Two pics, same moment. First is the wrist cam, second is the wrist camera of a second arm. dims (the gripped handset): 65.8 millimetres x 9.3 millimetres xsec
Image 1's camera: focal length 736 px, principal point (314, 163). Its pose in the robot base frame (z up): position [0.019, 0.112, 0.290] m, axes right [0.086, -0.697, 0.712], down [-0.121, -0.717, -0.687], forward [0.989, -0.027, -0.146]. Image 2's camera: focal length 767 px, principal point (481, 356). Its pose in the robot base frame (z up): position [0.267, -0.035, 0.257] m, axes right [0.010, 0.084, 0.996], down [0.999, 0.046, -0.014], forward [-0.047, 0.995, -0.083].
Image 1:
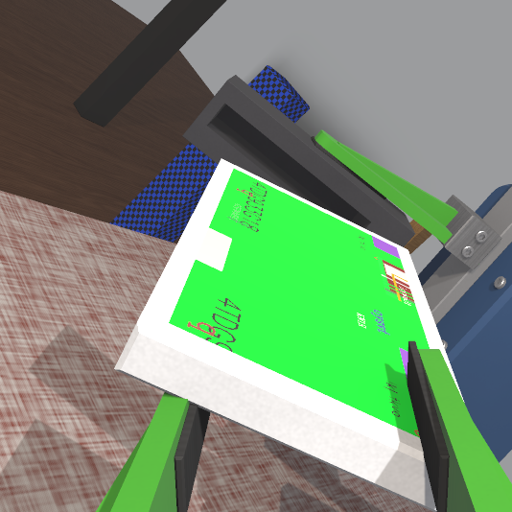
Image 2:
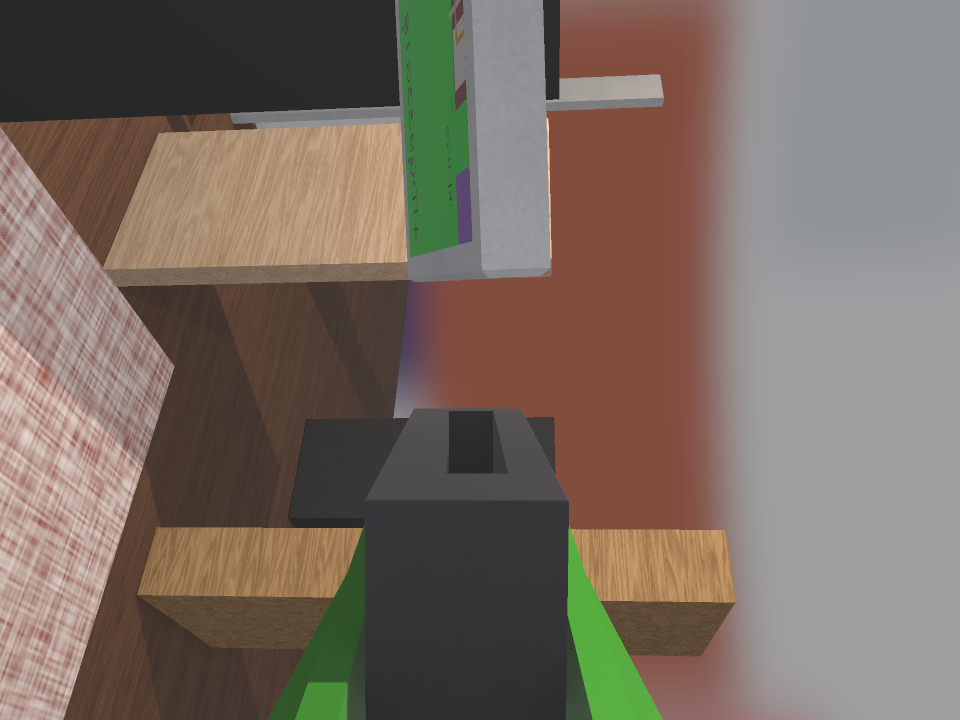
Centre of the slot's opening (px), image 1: (290, 174)
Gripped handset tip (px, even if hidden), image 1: (309, 216)
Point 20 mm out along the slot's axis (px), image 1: (288, 186)
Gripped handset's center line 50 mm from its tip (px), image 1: (309, 277)
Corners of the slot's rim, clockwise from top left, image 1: (224, 102), (371, 222), (352, 243), (206, 125)
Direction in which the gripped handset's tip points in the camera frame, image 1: [-0.01, -0.24, 0.97]
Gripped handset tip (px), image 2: (462, 279)
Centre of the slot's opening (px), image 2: (471, 435)
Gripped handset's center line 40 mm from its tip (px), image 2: (453, 38)
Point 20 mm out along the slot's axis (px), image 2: (472, 328)
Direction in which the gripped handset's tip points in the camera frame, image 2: [0.04, 0.99, 0.10]
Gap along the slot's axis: 28.5 mm
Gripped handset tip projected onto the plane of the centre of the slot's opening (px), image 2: (462, 444)
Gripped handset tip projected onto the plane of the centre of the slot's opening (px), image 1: (309, 196)
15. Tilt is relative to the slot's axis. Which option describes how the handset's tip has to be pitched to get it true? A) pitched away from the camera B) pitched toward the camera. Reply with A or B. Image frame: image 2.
B
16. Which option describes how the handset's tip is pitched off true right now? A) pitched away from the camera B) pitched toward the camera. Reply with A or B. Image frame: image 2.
A
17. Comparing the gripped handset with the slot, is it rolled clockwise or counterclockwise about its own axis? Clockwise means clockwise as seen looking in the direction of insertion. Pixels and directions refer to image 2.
Counterclockwise
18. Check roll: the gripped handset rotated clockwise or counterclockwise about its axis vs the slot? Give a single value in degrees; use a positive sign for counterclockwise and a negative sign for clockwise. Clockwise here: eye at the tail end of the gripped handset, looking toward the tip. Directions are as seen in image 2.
13
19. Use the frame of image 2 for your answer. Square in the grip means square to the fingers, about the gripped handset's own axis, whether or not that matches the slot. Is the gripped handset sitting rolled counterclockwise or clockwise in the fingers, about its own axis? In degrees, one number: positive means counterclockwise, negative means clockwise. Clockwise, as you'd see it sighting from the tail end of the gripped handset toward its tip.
-27
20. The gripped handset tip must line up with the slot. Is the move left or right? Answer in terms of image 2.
Right
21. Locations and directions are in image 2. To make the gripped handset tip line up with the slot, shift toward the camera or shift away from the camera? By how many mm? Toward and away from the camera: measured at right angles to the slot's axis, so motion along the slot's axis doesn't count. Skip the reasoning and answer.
Away, 10.2 mm
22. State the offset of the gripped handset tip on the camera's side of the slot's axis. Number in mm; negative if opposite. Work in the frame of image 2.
10.2
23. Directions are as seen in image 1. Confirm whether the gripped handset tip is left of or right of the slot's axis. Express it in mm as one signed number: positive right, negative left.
6.7
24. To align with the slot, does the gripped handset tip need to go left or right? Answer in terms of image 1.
Left
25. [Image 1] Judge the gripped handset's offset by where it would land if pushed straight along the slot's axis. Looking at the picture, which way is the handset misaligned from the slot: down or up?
Down
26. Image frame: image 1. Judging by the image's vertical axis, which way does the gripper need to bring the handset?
Up
